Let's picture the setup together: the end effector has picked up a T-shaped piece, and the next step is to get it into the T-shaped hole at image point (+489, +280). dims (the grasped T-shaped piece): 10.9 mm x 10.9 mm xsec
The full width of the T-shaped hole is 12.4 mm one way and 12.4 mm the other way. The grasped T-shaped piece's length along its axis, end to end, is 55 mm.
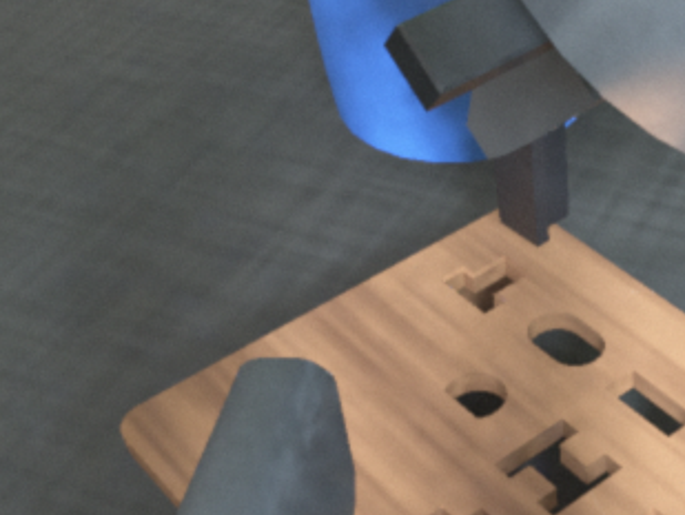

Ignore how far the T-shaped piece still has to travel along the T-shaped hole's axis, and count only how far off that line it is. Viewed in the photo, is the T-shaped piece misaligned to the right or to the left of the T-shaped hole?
Right

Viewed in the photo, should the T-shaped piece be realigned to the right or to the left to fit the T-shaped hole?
Left

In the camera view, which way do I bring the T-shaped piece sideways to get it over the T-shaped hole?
To the left

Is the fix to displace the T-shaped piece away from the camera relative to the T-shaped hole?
No
